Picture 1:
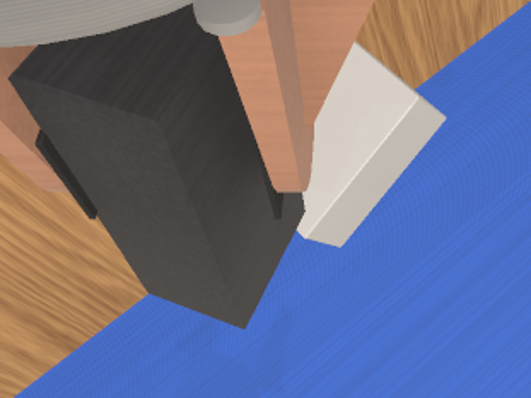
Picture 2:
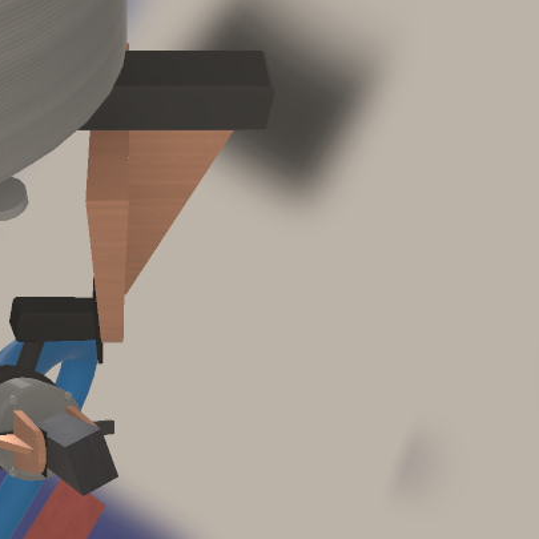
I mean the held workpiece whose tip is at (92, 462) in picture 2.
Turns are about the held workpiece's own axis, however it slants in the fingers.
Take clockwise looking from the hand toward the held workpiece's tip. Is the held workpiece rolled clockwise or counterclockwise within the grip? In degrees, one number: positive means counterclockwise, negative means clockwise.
-20
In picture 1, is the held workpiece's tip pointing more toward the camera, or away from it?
Away
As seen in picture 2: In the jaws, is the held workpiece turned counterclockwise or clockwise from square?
Counterclockwise
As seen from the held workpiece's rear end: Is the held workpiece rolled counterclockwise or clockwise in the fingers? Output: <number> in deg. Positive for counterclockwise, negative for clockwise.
-20
